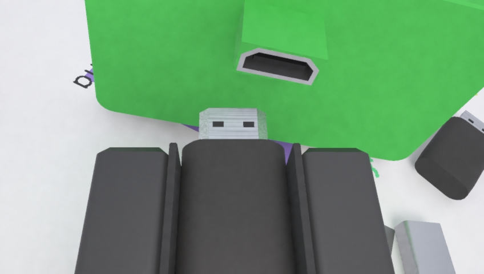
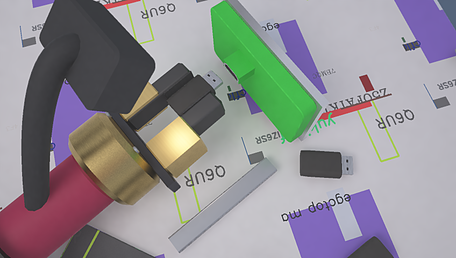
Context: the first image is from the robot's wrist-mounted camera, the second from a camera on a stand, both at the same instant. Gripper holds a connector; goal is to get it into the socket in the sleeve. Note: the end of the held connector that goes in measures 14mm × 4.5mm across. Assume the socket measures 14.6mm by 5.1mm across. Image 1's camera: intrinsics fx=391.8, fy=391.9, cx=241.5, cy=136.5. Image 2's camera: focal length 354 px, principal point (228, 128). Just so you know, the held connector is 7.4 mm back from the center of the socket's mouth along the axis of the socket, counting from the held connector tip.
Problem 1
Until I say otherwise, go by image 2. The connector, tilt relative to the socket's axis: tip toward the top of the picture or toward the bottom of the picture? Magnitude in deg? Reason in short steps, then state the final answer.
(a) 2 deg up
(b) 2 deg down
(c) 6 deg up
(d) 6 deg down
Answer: Tip at (216, 75)
30 mm back along its center line: (184, 102)
If it were straight, that would be at (181, 98)
The difference has a component of 4.8 px toward the bottom of the picture
At about 1.44 px/mm, that's 4.8 / 1.44 = 3.3 mm
Its rear end leans asin(3.3 / 30) = 6° that way, so its tip points toward the top of the picture
Final answer: c
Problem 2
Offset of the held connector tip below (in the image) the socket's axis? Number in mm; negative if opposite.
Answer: -3.2
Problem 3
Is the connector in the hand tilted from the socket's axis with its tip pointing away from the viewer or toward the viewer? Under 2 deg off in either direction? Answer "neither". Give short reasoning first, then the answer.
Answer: If it were straight, the connector would be seen about 76° from end-on
It's seen about 77° from end-on
Its rear end leans 77 - 76 = 1° away from the viewer, so its tip points toward the viewer
Final answer: neither
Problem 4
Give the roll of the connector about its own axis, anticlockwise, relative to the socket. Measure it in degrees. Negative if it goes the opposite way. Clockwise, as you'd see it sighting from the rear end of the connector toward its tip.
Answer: 10
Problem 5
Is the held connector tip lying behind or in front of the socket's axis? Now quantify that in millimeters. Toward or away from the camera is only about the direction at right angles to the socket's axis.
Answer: behind, 11.3 mm
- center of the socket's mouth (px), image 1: (279, 65)
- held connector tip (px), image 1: (232, 113)
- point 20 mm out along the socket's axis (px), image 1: (279, 145)
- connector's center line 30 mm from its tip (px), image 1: (235, 256)
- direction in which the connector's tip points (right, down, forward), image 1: [-0.03, -0.86, 0.52]
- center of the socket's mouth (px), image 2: (231, 71)
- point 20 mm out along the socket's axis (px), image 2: (207, 87)
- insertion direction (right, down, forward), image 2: [0.81, -0.56, 0.18]
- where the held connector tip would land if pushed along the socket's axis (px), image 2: (225, 70)
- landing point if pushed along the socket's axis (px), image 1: (235, 87)
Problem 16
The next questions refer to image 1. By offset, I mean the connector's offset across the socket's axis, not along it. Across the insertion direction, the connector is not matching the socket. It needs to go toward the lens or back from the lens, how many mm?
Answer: Toward the lens, 7.1 mm.
